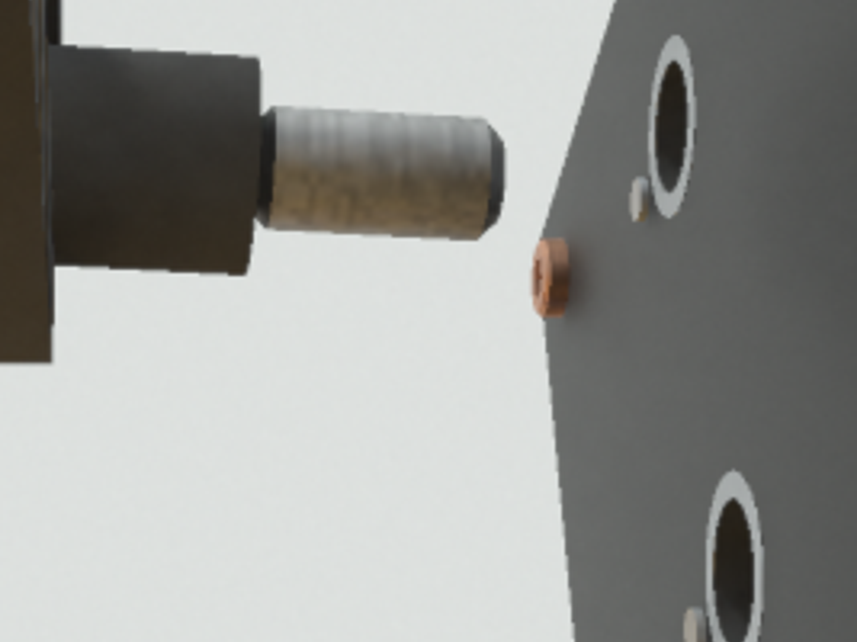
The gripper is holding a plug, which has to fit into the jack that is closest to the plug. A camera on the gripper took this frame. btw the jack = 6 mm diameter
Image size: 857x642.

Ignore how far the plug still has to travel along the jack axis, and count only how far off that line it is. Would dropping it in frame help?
No
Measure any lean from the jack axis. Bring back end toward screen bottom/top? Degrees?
Toward screen bottom, 1.9°
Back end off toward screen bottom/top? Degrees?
Toward screen top, 1.9°
